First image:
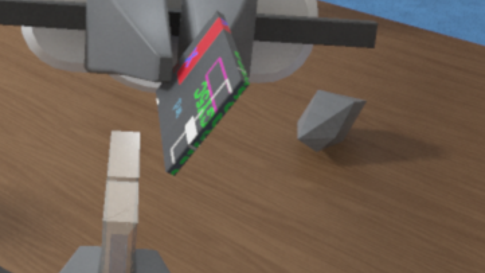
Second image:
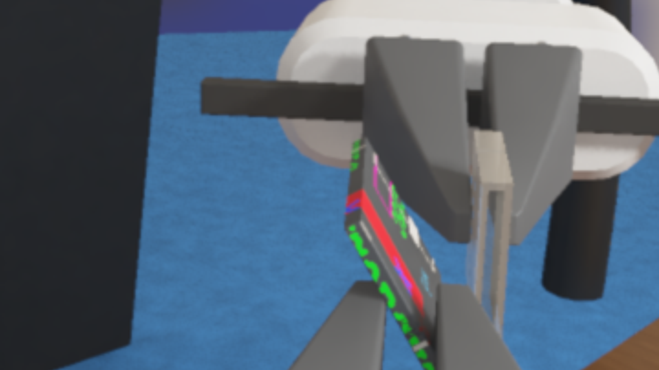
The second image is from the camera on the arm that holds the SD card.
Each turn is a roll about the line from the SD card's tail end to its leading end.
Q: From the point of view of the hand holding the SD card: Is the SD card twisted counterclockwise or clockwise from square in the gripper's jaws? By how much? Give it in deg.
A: Counterclockwise, 30°
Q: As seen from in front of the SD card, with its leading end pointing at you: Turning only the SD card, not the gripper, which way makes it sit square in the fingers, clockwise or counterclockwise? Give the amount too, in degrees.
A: Counterclockwise, 30°
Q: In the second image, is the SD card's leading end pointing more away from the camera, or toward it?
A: Away
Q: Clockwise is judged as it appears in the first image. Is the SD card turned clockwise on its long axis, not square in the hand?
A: Yes
